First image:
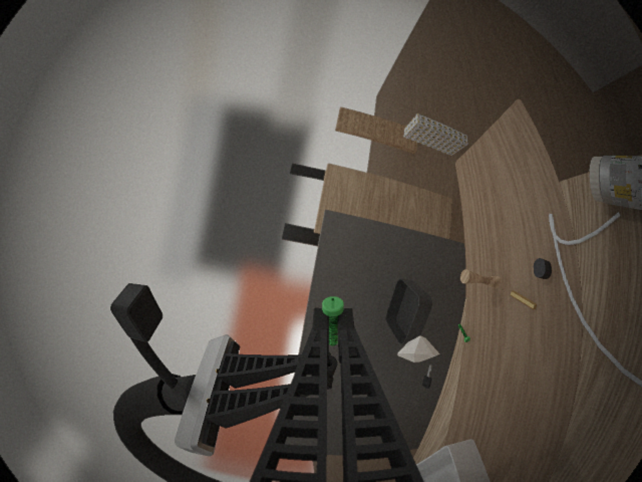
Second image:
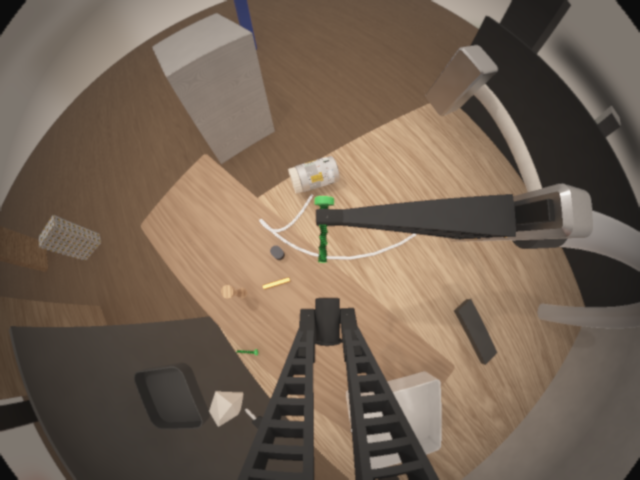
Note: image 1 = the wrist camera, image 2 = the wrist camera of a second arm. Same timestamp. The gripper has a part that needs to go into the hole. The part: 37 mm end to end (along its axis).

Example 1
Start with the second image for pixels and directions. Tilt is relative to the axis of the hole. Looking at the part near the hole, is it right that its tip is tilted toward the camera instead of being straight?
No

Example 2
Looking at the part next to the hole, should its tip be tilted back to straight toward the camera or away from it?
Its tip should be tilted back toward the camera.

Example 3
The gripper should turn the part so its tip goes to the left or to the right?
So the tip goes to the right.
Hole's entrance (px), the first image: (327, 362)
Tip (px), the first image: (333, 342)
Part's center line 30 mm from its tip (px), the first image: (333, 312)
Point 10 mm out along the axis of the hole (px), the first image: (330, 354)
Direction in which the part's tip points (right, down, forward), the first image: [0.03, 0.84, 0.54]
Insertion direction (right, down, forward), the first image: [-0.14, 0.85, 0.51]
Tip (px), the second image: (322, 262)
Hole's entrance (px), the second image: (327, 298)
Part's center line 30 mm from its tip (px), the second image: (324, 209)
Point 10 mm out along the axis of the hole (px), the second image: (327, 280)
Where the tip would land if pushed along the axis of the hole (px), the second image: (322, 298)
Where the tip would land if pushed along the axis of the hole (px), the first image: (327, 359)

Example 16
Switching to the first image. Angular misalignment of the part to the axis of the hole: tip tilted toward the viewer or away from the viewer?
Away

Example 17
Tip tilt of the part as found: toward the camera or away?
As found, the tip is tilted 5° away from the camera.
